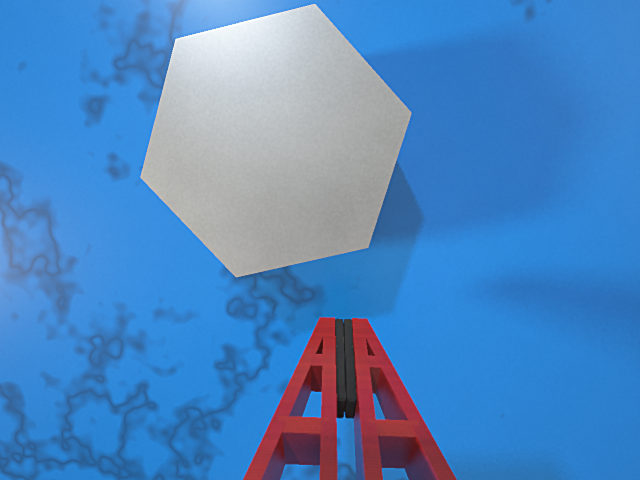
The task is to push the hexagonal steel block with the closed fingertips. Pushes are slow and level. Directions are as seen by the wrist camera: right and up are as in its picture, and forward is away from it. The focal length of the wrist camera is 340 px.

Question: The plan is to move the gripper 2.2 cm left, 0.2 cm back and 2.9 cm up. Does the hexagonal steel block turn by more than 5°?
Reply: Yes

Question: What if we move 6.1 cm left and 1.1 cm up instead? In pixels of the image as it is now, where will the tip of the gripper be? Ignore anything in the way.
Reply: (131, 291)

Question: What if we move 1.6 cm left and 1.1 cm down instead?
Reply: (286, 366)

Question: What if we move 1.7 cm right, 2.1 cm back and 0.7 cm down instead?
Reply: (422, 383)

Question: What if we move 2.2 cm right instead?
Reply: (418, 328)

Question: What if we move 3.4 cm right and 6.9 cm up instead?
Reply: (458, 89)
